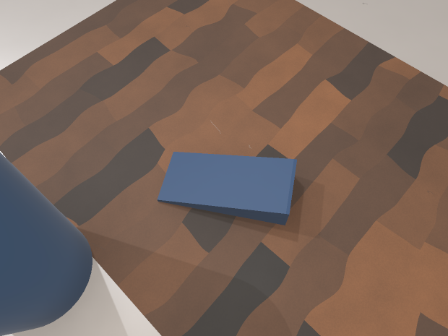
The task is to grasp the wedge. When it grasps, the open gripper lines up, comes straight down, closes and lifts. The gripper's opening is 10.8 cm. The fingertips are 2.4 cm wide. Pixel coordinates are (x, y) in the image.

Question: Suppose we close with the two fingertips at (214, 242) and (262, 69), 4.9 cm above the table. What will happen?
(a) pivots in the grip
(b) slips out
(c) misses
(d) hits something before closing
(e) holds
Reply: c
